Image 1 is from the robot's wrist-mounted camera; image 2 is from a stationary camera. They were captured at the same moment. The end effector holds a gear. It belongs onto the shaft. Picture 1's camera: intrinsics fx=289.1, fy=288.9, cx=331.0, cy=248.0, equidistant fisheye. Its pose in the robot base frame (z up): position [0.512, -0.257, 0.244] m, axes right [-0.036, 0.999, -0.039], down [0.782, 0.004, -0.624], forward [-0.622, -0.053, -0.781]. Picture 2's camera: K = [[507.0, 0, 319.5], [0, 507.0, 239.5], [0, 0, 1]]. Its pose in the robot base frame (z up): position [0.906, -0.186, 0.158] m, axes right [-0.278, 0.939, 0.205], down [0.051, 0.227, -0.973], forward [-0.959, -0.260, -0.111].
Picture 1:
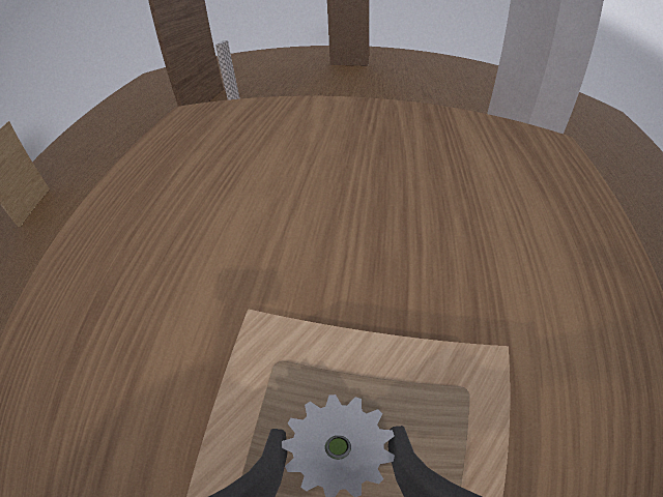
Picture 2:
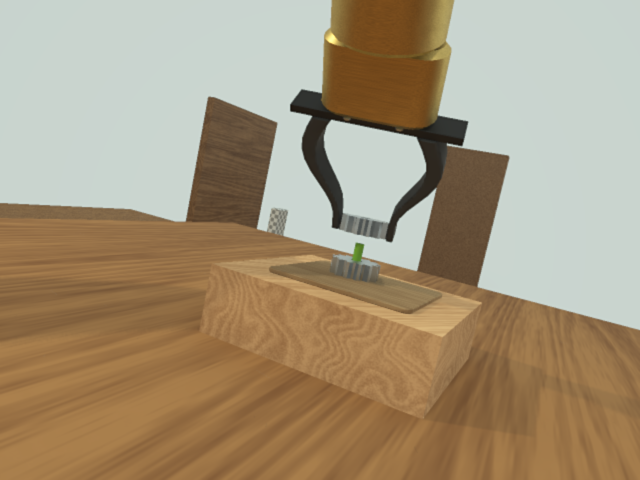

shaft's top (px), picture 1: (338, 446)
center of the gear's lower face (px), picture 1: (338, 446)
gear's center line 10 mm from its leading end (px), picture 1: (338, 447)
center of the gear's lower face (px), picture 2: (362, 233)
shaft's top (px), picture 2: (360, 243)
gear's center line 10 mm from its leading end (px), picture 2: (365, 221)
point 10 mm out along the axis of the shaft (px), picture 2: (362, 231)
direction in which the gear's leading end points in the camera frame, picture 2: [-0.20, 0.97, 0.11]
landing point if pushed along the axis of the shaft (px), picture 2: (360, 243)
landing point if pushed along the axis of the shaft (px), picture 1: (339, 446)
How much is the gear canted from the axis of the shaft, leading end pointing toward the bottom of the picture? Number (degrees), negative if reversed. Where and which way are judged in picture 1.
0
